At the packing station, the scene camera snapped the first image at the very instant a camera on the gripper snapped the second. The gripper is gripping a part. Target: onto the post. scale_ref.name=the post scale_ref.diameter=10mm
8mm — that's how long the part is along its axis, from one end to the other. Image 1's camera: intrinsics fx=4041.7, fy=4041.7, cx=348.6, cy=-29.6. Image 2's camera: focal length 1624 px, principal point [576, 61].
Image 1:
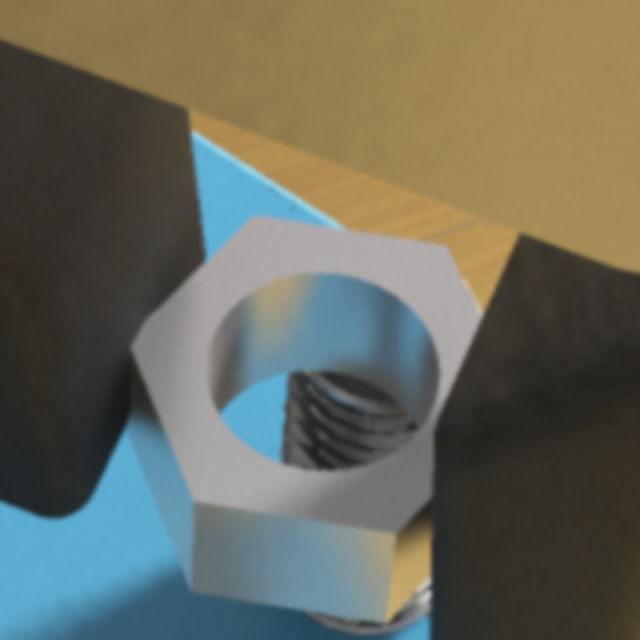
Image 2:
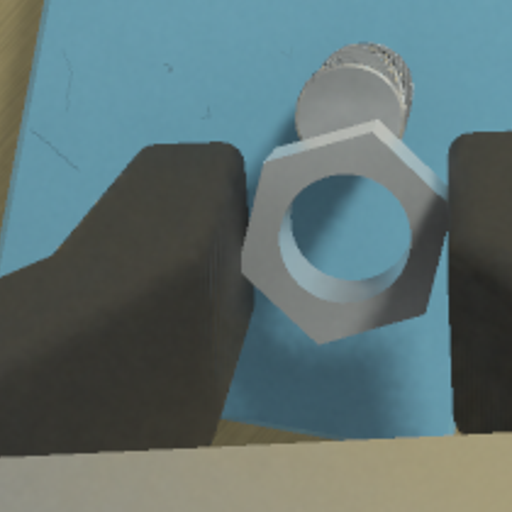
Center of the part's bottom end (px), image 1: [316, 466]
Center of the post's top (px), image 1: [389, 325]
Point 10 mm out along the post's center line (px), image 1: [401, 210]
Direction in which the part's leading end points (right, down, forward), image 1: [-0.05, 0.62, 0.78]
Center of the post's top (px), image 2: [349, 118]
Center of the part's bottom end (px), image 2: [352, 219]
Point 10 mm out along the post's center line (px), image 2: [341, 133]
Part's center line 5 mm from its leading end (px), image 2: [348, 230]
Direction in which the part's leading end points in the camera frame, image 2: [-0.07, -0.09, 0.99]
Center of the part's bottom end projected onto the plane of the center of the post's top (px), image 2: [352, 219]
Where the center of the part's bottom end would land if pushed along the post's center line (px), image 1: [315, 468]
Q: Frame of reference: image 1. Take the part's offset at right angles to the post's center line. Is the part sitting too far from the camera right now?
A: No
